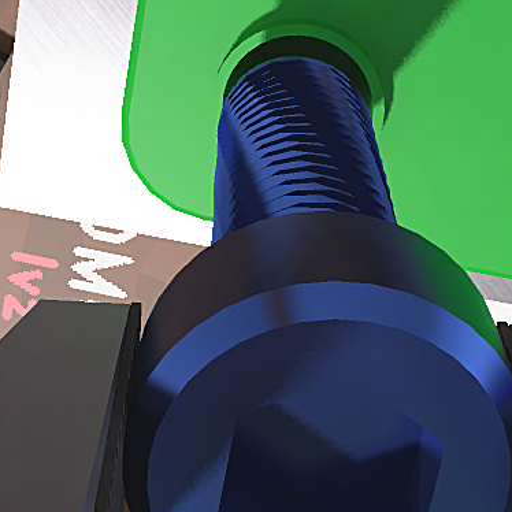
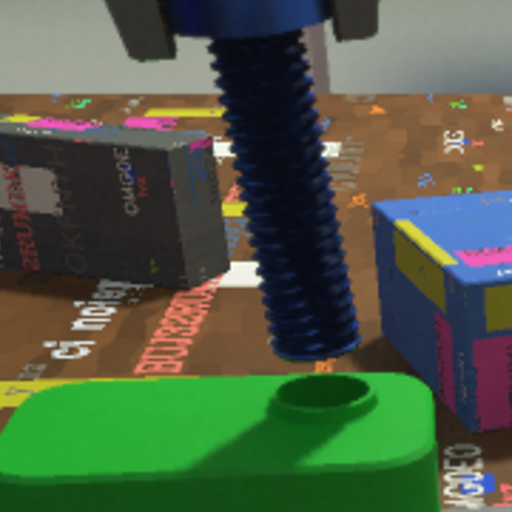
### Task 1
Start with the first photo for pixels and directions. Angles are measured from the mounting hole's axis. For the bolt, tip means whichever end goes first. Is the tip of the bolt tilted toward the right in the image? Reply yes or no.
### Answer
no

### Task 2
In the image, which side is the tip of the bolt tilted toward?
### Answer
Left

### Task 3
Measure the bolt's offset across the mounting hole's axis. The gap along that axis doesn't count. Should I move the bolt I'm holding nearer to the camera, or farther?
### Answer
I should move it farther.

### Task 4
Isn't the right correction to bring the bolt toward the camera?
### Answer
No

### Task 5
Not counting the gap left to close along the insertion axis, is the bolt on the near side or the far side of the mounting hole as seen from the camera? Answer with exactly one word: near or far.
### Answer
near
